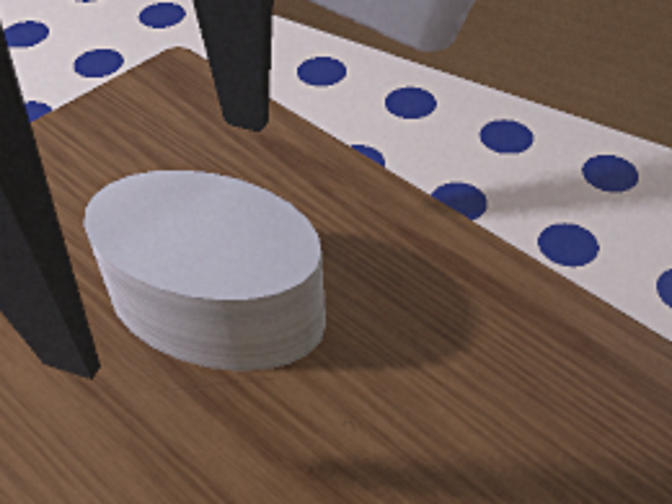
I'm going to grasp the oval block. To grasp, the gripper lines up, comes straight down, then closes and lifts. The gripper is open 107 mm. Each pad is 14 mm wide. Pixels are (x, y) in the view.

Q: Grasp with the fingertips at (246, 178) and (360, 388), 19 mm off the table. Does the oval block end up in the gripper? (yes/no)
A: no
